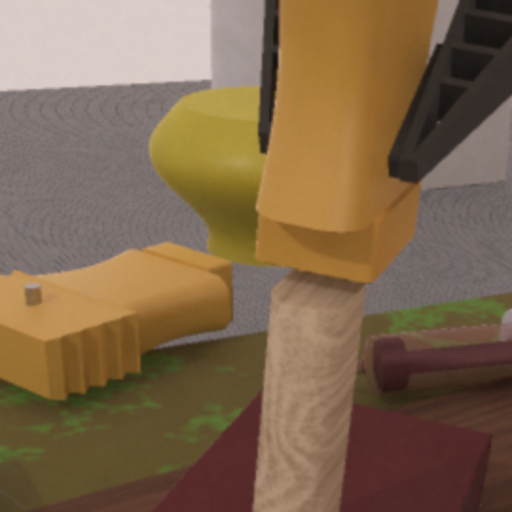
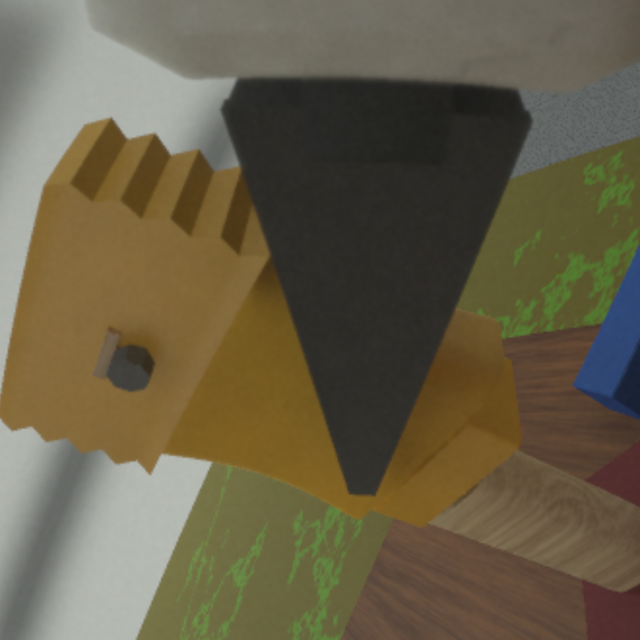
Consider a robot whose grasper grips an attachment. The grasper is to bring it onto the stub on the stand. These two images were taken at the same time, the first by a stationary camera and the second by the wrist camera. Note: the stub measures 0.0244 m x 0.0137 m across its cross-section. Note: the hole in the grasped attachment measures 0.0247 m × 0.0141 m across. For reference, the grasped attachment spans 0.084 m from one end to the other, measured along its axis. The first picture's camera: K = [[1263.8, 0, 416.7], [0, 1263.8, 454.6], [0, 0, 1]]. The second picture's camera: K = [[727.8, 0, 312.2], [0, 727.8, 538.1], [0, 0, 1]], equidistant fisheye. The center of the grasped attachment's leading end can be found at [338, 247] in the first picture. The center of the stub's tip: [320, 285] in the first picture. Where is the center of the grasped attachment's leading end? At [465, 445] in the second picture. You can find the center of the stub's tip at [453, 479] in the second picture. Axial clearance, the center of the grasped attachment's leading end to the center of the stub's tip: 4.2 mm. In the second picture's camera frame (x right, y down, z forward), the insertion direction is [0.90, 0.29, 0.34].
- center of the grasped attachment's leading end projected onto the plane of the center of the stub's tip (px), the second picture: [483, 453]
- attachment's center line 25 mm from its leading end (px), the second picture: [351, 398]

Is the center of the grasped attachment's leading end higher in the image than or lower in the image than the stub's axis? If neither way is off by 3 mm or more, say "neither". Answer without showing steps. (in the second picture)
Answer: higher
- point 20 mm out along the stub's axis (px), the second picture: [368, 446]
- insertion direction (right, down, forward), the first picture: [-0.13, 0.88, 0.46]
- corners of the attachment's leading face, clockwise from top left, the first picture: [252, 260], [309, 213], [415, 235], [371, 285]

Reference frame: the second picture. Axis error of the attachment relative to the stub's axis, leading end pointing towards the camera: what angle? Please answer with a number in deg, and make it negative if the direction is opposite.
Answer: 0
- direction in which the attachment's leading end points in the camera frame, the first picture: [-0.13, 0.88, 0.46]

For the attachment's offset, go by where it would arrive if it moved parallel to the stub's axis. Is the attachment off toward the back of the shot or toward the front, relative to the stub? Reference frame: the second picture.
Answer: Toward the front

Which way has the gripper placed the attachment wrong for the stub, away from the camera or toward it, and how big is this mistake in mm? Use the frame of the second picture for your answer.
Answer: Toward the camera, 7.2 mm.
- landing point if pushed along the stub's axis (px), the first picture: [336, 268]

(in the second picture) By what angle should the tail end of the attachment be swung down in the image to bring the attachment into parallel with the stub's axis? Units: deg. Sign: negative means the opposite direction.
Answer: 0

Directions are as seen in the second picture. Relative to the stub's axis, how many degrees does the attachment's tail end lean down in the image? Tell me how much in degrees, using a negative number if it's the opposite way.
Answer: 0
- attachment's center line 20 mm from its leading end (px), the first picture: [350, 138]
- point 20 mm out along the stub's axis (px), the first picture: [332, 175]
